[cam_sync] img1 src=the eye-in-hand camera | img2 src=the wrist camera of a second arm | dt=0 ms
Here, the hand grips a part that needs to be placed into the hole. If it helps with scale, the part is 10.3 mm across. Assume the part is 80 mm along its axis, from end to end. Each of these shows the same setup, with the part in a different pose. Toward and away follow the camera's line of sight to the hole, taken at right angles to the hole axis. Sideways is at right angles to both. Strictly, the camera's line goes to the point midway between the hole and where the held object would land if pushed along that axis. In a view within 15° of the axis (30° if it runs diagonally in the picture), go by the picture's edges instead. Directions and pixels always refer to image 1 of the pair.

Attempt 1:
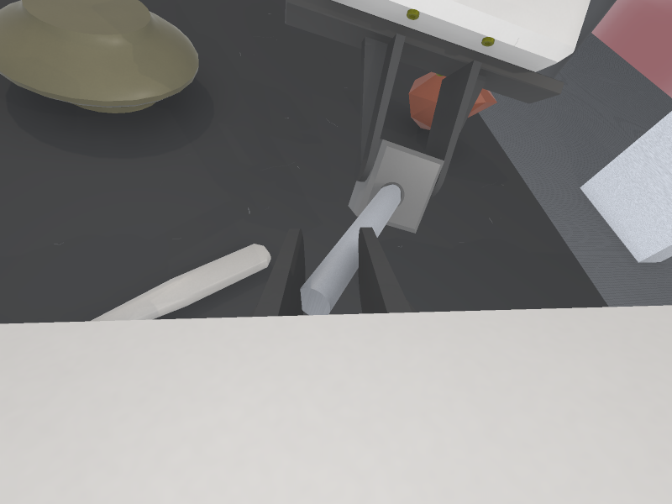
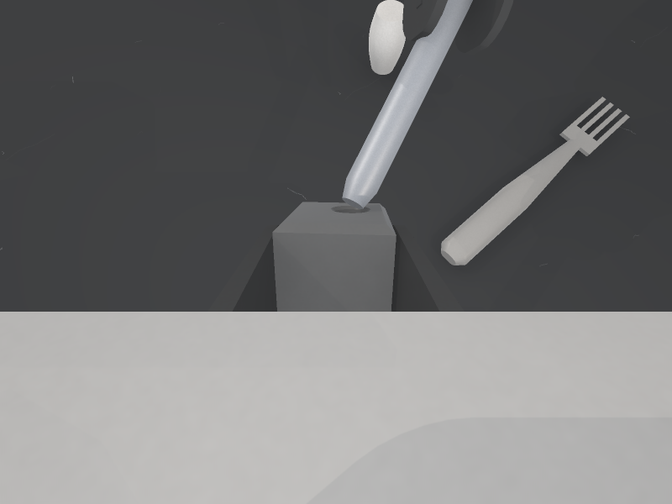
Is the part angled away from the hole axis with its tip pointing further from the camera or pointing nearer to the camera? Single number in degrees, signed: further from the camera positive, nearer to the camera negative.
22
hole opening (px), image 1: (391, 195)
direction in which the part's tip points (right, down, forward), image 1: [0.40, -0.51, 0.76]

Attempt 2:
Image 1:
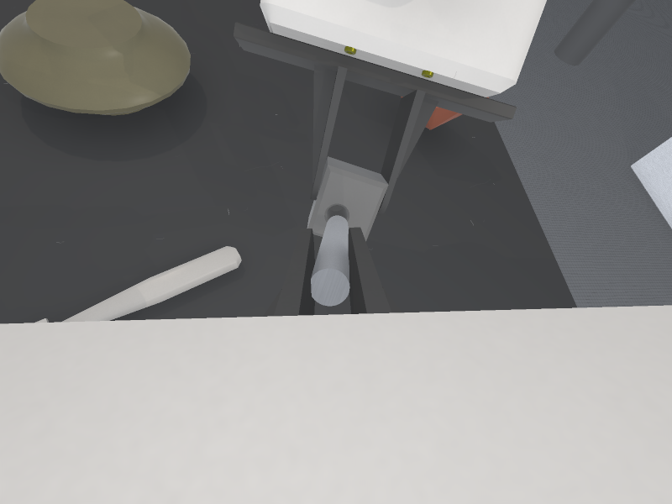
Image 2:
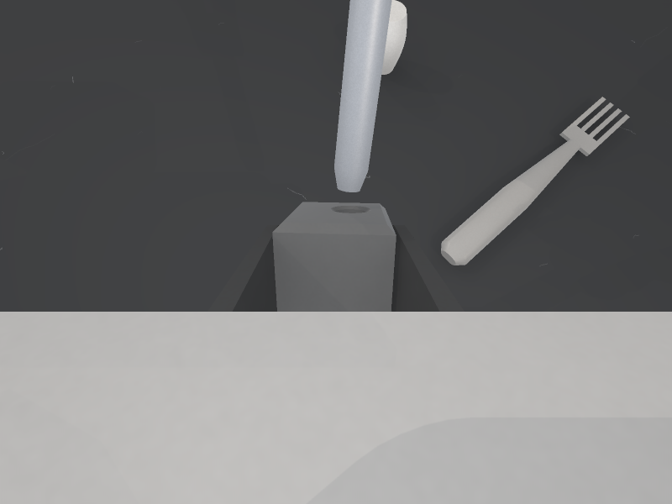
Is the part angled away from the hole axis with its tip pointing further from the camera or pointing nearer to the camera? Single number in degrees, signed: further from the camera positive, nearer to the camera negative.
9
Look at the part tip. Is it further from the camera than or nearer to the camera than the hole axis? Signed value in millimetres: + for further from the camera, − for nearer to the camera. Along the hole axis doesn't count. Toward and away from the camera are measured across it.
2
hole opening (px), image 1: (336, 215)
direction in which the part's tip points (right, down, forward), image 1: [0.03, -0.29, 0.96]

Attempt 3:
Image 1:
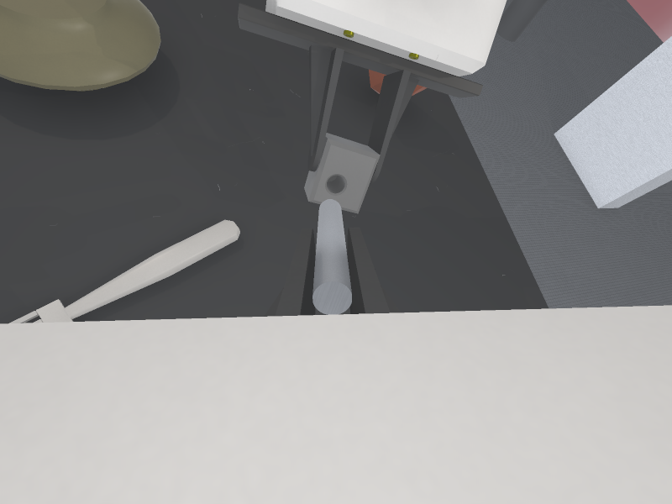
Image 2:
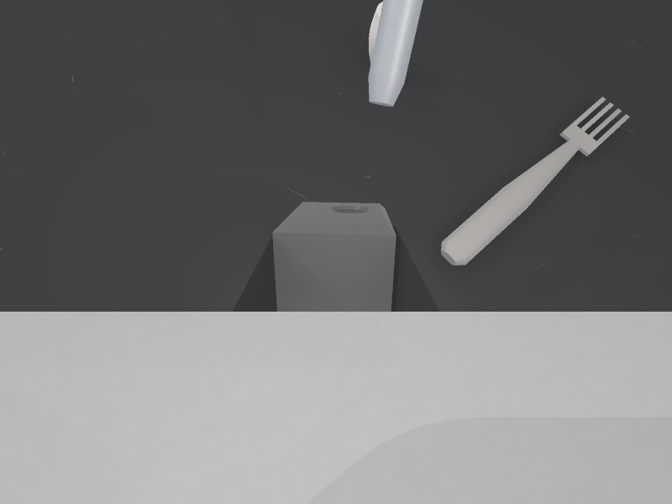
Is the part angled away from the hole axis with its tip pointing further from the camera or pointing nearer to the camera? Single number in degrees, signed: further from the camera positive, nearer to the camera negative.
8
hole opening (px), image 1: (336, 184)
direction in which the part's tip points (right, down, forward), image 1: [-0.02, -0.43, 0.90]

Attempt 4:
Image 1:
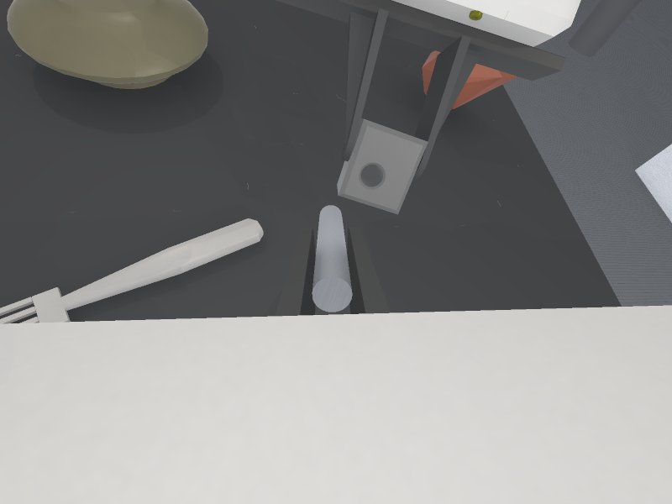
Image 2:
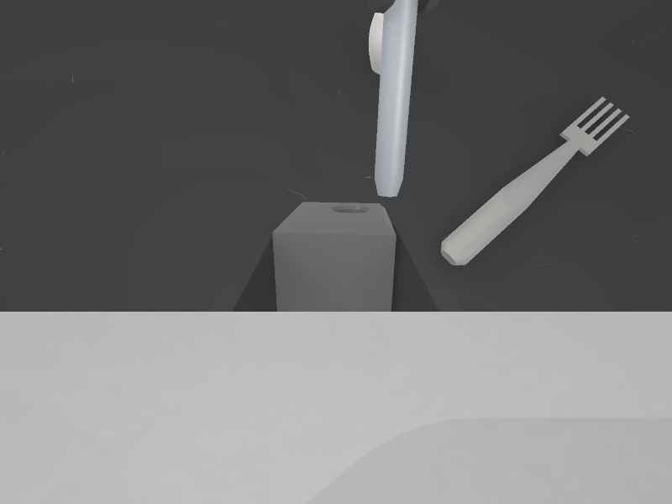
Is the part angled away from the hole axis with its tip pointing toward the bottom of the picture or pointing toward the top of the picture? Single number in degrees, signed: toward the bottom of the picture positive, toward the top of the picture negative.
2
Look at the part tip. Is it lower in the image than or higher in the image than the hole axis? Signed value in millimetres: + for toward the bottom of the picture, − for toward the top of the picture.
17
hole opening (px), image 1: (372, 176)
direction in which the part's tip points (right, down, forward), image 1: [-0.02, -0.38, 0.93]

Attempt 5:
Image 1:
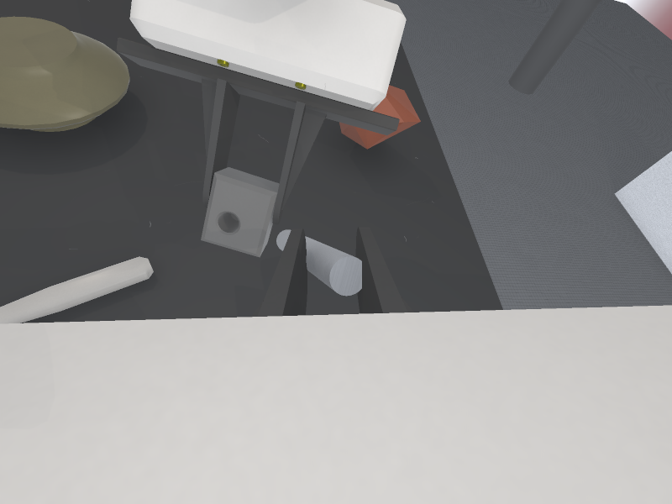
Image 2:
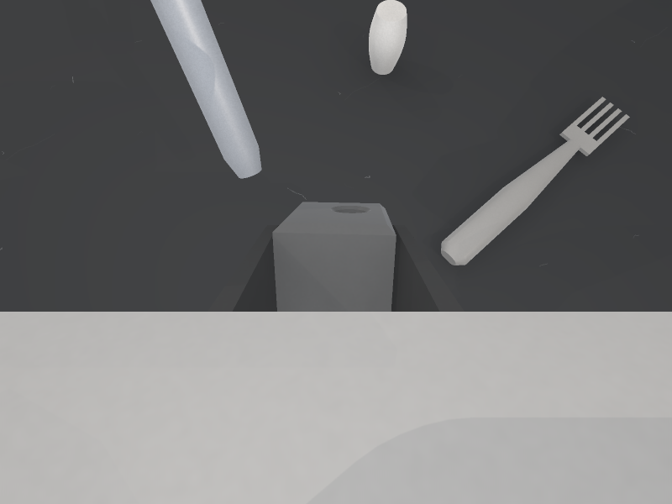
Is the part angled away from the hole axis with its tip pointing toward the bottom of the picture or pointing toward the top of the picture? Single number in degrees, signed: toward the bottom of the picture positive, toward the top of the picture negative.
10
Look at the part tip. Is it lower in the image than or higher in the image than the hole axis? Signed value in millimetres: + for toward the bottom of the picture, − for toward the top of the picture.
5
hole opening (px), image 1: (228, 223)
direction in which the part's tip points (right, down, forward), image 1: [-0.35, -0.15, 0.93]
